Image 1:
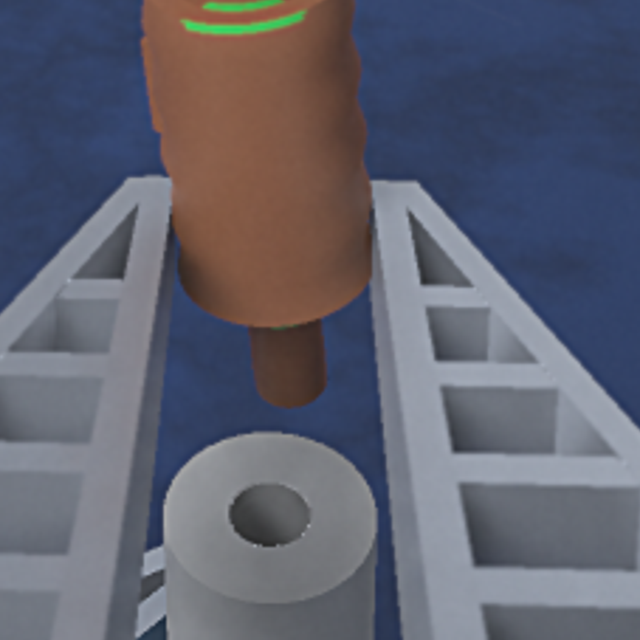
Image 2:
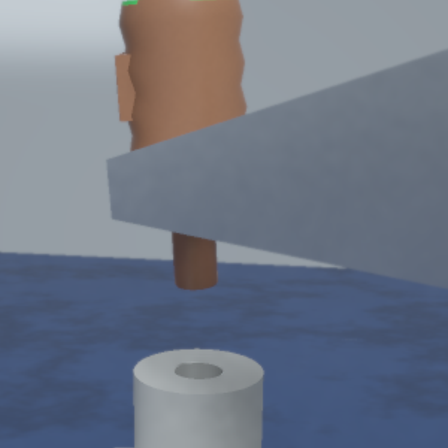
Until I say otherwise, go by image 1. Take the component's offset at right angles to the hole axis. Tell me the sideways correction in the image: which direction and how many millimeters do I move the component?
Left, 1.9 mm
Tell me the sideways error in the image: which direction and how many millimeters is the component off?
Right, 1.9 mm
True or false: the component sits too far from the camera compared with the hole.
True
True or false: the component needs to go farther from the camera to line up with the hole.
False
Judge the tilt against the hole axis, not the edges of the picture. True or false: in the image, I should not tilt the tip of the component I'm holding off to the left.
False
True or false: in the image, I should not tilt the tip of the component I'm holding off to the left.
False
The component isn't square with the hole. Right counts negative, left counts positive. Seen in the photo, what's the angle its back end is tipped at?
5°
